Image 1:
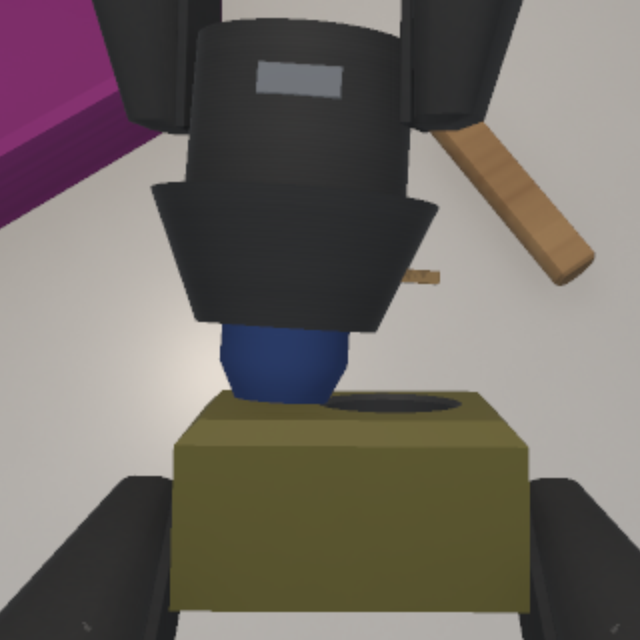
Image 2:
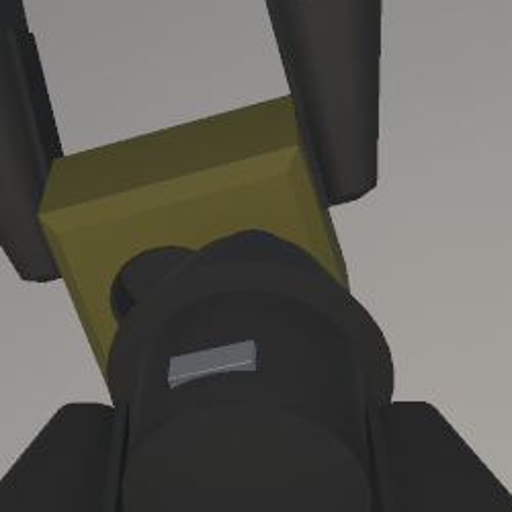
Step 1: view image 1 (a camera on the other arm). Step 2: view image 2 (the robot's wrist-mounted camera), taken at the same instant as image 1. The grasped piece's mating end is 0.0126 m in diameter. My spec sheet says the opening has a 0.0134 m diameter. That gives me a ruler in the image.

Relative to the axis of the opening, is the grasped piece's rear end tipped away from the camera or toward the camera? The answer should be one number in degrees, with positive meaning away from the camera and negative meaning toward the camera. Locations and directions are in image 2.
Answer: 4
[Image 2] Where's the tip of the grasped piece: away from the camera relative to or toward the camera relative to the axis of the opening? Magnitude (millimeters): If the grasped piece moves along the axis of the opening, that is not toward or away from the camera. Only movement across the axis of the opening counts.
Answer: toward, 6 mm
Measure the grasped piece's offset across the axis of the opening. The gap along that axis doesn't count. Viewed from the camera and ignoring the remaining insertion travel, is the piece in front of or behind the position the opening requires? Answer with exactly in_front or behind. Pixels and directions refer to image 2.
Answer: in_front
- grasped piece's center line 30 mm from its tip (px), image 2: [247, 455]
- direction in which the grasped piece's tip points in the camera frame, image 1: [-0.06, 0.98, -0.17]
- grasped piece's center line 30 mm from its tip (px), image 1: [303, 98]
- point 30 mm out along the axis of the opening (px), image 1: [391, 104]
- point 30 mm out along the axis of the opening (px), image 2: [157, 480]
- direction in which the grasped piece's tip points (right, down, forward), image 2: [0.04, -0.41, 0.91]
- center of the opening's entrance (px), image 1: [389, 402]
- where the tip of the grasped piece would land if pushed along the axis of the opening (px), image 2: [253, 260]
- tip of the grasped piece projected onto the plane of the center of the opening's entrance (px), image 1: [280, 405]
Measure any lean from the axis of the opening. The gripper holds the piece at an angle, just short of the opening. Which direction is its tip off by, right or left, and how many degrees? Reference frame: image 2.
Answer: Right, 2 degrees
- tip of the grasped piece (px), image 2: [253, 262]
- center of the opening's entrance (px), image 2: [171, 300]
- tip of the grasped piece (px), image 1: [280, 399]
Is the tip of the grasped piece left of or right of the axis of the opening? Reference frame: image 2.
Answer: right
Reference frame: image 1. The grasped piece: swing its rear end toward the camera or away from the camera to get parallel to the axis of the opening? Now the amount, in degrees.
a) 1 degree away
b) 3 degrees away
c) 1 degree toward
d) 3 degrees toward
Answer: d
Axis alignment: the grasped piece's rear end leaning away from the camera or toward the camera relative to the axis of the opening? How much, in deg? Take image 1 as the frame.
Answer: away, 3 degrees
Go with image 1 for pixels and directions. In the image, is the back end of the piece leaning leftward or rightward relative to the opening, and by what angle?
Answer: Rightward, 3°
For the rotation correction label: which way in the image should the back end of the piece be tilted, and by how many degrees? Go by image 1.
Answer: Left, 3°
